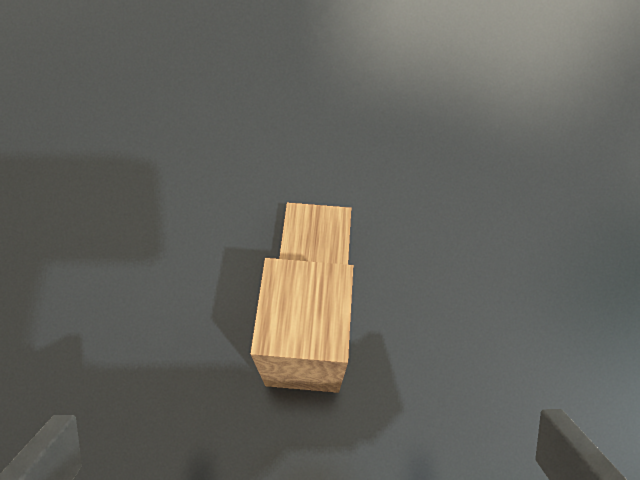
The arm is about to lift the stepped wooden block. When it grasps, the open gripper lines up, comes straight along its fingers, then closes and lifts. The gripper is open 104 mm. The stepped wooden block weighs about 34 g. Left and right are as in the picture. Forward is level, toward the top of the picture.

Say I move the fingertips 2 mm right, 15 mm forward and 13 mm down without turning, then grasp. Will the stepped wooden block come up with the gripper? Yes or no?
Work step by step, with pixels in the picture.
Open fingertips: (120, 383) and (510, 379)
Their height above the table: 56 mm
Way in: clear.
Between the pads: nothing. They close 9 mm short of it.
Answer: No
